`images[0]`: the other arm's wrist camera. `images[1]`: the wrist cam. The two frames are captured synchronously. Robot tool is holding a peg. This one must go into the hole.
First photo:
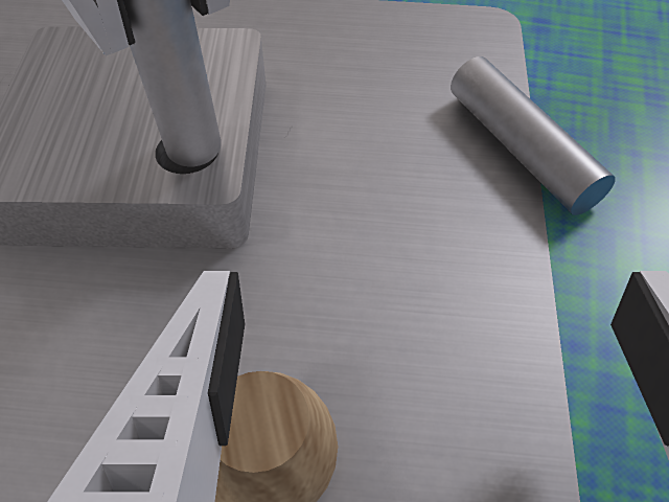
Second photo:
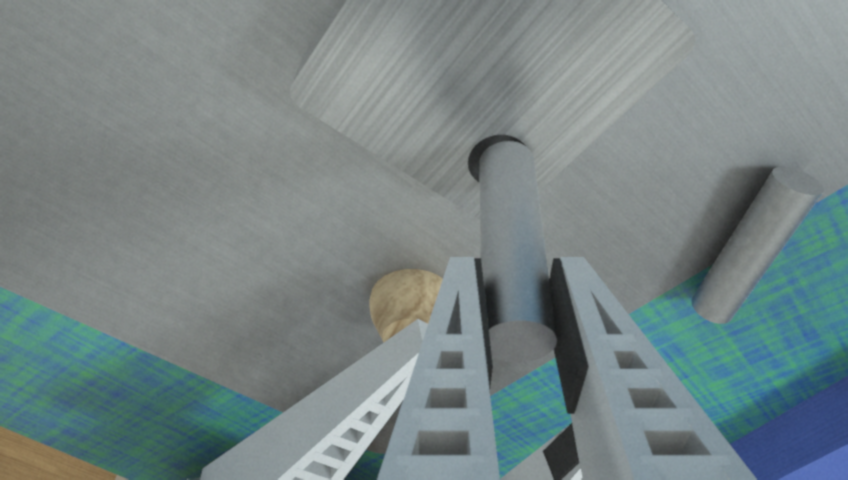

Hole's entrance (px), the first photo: (187, 150)
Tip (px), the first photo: (193, 144)
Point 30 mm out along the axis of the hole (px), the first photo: (158, 39)
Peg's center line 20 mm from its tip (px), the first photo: (175, 81)
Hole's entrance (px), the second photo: (498, 161)
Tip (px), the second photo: (506, 163)
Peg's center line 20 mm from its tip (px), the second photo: (510, 223)
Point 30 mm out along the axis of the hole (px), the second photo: (513, 245)
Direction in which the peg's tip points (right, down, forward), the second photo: [0.06, -0.72, 0.70]
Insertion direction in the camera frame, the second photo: [0.00, -0.65, 0.76]
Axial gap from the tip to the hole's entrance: 0.8 mm
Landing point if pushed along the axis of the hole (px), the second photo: (506, 161)
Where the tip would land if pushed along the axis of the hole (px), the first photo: (194, 147)

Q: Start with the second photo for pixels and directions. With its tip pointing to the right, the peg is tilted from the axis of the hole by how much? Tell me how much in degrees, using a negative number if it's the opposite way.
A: 4

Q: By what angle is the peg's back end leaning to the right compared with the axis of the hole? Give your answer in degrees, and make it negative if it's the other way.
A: -4

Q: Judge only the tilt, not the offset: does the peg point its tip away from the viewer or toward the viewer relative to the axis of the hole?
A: Toward
